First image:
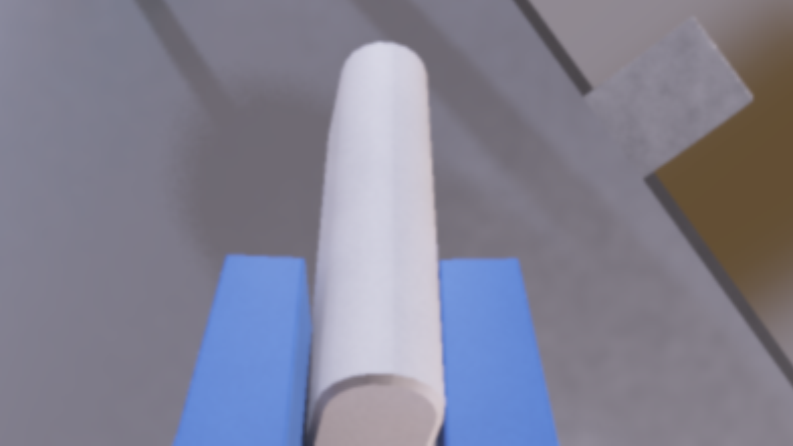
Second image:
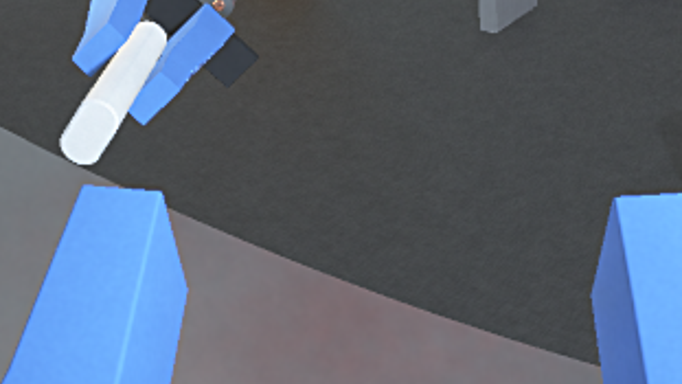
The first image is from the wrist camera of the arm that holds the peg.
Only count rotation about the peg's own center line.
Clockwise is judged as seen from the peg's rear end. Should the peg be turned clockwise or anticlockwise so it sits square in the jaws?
Anticlockwise

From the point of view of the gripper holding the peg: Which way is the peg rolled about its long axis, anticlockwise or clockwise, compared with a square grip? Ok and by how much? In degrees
Clockwise, 11°

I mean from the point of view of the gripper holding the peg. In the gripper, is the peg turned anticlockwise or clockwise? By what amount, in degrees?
Clockwise, 11°

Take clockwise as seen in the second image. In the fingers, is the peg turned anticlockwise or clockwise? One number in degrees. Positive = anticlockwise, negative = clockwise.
11
